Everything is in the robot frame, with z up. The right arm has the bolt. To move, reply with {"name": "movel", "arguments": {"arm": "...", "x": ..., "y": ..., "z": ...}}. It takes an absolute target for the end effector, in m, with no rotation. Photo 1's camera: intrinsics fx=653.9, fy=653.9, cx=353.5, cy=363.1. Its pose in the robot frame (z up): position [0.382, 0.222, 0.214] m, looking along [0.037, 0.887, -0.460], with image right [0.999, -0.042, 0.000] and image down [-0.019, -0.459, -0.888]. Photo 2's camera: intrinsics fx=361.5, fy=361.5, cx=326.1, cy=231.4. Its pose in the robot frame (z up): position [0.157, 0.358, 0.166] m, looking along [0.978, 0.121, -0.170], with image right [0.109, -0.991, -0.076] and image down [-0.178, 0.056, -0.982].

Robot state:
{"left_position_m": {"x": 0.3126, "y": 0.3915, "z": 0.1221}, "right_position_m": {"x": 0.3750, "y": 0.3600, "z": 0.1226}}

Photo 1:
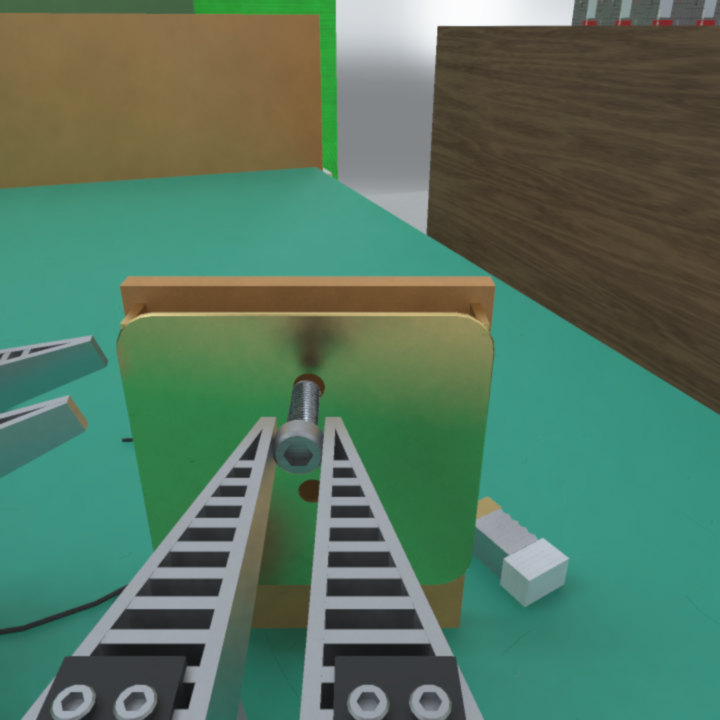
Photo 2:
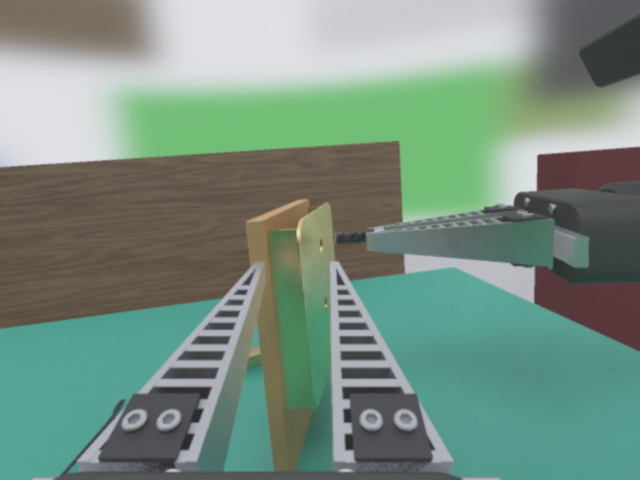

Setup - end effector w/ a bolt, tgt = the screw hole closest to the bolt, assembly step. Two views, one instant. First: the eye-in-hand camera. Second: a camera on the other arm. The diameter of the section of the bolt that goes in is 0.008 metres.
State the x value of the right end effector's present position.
0.3750 m
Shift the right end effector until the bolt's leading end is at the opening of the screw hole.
{"name": "movel", "arguments": {"arm": "right", "x": 0.3754, "y": 0.3695, "z": 0.1187}}
